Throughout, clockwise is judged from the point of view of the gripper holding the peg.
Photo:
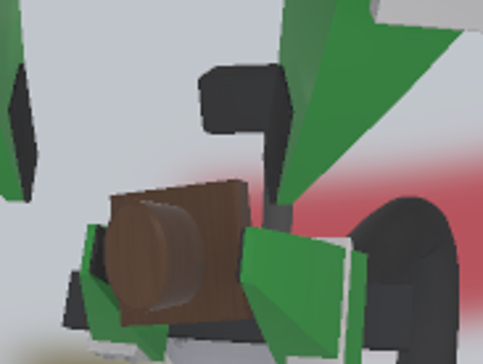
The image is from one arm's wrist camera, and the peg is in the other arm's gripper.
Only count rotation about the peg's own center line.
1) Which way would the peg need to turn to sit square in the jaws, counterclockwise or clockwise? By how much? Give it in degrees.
Counterclockwise, 7.1°
